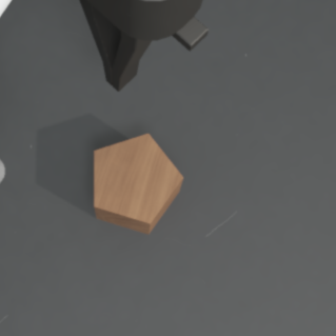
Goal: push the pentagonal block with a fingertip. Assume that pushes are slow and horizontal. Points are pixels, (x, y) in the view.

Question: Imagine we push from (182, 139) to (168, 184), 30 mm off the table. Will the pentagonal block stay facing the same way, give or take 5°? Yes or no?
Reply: No
